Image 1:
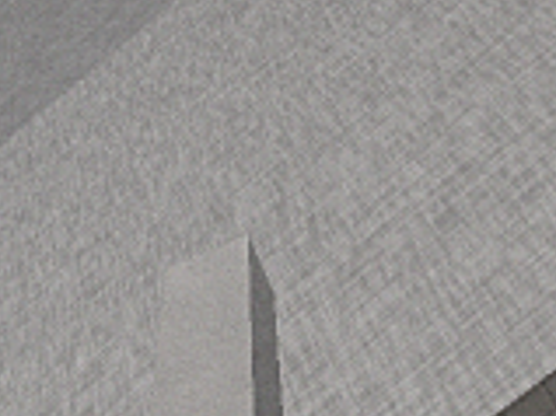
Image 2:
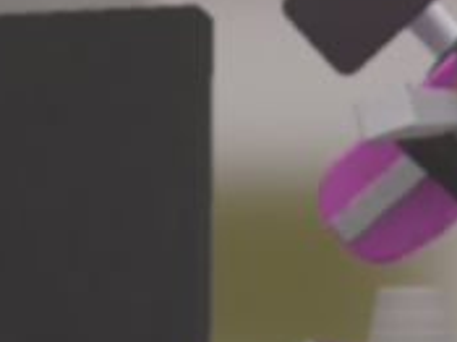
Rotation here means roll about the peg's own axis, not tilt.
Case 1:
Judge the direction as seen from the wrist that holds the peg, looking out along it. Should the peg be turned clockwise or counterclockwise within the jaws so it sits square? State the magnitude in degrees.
23.3° clockwise
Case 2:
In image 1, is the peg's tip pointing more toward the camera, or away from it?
away
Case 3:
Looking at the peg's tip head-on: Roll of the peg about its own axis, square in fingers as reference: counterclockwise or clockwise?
clockwise
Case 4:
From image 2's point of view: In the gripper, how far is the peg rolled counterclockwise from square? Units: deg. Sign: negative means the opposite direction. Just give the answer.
-23.3
